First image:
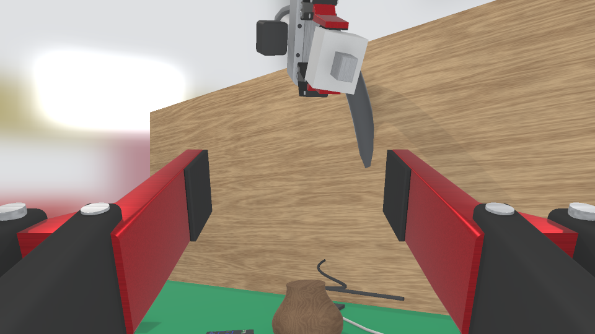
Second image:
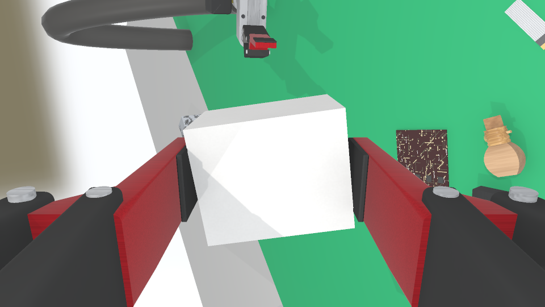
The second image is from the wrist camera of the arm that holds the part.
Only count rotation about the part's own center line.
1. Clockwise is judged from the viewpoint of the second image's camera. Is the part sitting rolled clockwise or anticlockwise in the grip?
Anticlockwise
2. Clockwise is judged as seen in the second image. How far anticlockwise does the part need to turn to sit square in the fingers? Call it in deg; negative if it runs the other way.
-8
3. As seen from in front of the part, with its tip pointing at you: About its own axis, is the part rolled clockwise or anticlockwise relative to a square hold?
Clockwise
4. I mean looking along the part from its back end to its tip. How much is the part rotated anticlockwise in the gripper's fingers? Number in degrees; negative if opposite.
8
